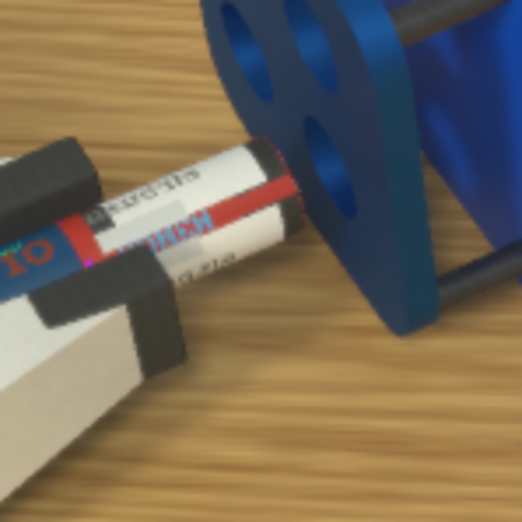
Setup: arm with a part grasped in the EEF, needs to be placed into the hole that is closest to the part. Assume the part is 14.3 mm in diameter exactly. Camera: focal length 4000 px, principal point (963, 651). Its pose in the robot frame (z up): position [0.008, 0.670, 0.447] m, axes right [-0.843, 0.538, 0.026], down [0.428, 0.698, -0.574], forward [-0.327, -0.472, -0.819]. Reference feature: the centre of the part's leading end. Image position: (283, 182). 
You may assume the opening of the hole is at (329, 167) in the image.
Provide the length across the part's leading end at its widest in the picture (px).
104 px
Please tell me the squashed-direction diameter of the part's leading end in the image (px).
23 px
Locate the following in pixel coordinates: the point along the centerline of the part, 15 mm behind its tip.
(185, 225)
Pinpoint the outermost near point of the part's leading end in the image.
(294, 178)
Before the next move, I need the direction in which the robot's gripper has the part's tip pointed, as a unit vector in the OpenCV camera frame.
[0.84, -0.43, 0.33]
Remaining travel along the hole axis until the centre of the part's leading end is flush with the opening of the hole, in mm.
6.9 mm
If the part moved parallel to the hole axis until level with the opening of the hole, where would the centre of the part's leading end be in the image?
(328, 163)
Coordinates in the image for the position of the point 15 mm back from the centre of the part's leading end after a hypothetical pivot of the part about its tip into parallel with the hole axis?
(185, 225)
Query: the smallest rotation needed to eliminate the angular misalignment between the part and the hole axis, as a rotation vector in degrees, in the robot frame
[0, 0, 0]
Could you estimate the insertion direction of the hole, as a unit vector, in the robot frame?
[-1.00, 0.00, 0.00]
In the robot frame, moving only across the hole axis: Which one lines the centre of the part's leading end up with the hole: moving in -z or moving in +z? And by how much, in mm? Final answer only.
-z, 0.4 mm
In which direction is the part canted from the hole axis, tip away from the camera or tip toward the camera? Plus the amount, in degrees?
0°
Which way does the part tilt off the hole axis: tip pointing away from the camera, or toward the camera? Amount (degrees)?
0°
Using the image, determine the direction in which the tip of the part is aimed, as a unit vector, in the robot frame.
[-1.00, 0.00, 0.00]
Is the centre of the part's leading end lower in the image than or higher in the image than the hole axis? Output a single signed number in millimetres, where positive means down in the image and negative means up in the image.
-0.6
